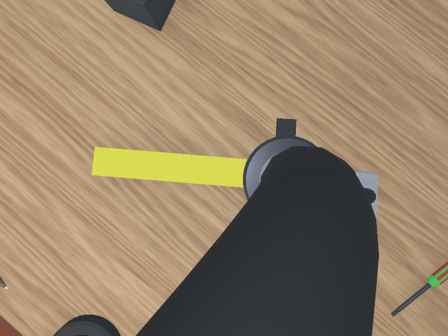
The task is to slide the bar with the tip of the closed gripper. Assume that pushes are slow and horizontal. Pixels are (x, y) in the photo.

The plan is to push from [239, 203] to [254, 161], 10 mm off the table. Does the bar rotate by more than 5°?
Yes.
